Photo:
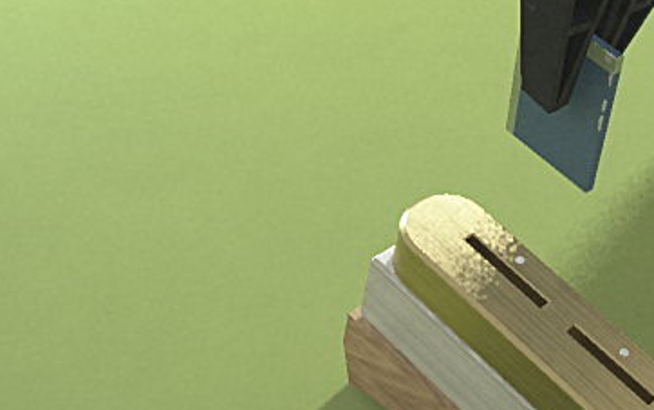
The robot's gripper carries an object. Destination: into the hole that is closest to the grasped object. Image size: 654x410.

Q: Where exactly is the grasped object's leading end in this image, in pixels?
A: (548, 159)
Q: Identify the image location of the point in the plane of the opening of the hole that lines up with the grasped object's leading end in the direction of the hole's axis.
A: (507, 270)
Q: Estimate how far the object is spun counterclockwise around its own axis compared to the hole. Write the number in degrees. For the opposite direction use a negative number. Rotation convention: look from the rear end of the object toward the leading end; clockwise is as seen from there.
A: -5
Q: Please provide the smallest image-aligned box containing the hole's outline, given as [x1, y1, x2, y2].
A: [464, 233, 549, 307]
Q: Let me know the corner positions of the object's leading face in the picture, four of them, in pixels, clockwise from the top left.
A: (505, 130), (512, 126), (592, 190), (585, 194)
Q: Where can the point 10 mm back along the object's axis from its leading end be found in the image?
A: (555, 120)
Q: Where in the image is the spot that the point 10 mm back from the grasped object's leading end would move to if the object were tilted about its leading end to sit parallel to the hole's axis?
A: (561, 123)
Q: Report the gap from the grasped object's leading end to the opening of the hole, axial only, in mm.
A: 36.0
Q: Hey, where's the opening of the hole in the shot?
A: (506, 269)
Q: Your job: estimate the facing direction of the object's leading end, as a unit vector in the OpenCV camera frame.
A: [-0.13, 0.66, 0.74]
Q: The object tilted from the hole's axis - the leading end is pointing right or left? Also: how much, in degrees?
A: 7° right
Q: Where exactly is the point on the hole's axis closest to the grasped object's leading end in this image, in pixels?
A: (546, 158)
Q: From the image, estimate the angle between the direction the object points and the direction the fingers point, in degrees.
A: 7
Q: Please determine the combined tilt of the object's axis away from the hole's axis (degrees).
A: 7
